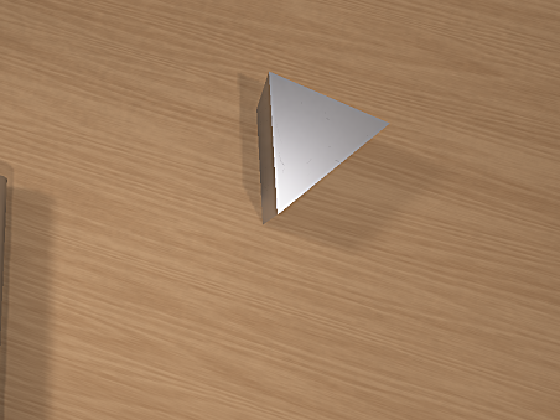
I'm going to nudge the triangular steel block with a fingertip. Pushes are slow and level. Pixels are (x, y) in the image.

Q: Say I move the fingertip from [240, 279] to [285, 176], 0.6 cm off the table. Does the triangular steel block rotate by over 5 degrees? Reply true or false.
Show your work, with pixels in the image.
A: In the image, it goes mostly up.
The center of mass is at [300, 149]. Projected to the push's height, it's at [293, 157].
The push's line passes through the center of mass.
Pushing up, through the center of mass, slides it with almost no turn.
Answer: false
